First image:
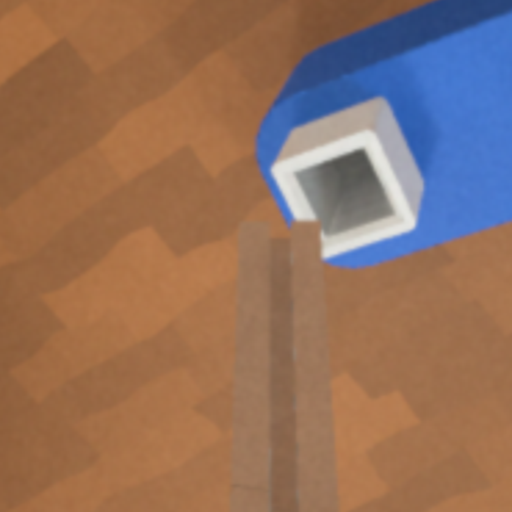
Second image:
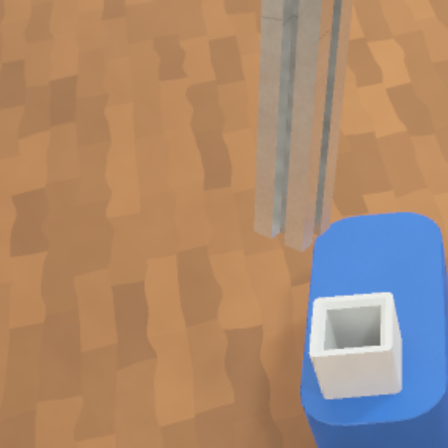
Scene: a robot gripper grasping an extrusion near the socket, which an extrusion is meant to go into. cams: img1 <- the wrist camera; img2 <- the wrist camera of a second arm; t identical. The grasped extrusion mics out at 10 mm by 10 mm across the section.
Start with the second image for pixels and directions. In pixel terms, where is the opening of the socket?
(351, 323)
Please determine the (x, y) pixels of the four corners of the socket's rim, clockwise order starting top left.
(325, 306), (380, 301), (379, 341), (322, 346)
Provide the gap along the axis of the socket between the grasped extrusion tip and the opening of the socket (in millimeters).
27
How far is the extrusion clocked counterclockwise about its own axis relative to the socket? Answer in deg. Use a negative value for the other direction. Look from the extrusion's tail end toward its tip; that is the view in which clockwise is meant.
-26
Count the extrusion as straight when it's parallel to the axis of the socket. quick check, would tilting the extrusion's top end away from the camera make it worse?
yes
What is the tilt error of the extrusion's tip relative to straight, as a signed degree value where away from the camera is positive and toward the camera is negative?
-2°
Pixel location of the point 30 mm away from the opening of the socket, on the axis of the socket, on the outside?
(322, 210)
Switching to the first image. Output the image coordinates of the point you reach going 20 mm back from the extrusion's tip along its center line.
(282, 368)
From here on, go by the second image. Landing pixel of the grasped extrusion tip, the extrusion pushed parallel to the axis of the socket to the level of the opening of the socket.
(322, 330)
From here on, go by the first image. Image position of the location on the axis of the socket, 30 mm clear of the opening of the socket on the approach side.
(306, 299)
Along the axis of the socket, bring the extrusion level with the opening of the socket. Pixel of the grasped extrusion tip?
(318, 164)
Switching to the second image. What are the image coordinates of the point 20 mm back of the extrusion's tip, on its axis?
(299, 131)
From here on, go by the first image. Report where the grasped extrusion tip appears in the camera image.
(280, 251)
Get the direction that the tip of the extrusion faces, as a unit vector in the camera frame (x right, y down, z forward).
[-0.03, -0.59, 0.81]
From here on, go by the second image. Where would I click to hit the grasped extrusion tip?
(292, 229)
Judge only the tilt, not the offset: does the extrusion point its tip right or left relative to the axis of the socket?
left
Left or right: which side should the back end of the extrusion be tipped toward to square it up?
Left
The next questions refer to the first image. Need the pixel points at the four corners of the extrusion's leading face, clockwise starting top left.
(239, 221), (320, 220), (319, 281), (241, 282)
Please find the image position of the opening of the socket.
(343, 196)
